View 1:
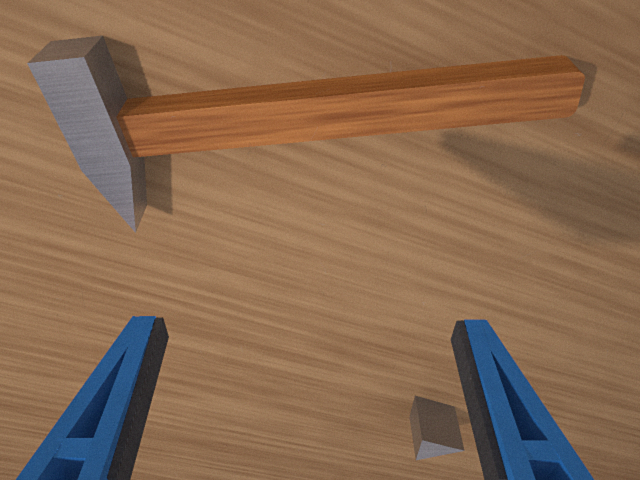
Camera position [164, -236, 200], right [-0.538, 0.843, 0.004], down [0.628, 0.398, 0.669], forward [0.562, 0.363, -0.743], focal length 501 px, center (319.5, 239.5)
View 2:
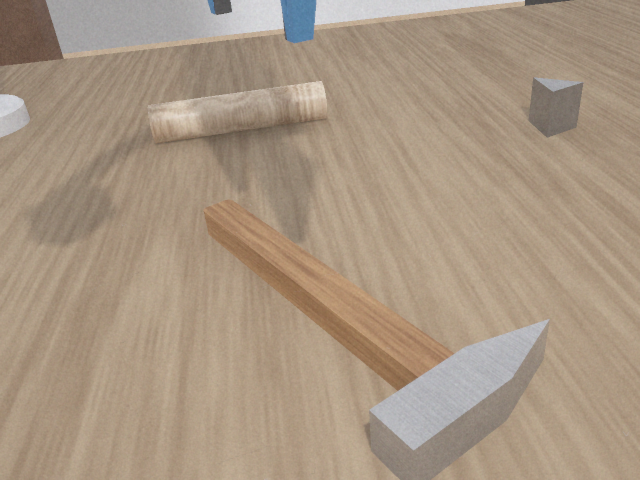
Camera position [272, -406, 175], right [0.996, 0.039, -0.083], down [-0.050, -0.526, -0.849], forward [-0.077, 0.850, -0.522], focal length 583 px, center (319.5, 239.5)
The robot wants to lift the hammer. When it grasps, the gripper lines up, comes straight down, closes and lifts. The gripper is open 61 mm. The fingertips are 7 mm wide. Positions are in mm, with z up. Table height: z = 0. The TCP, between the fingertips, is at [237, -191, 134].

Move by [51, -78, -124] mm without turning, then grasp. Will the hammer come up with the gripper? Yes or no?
Yes

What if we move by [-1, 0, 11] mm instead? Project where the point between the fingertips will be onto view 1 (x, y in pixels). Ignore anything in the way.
[313, 369]

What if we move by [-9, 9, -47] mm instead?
[355, 187]

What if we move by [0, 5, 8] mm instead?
[332, 369]

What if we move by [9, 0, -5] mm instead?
[289, 332]
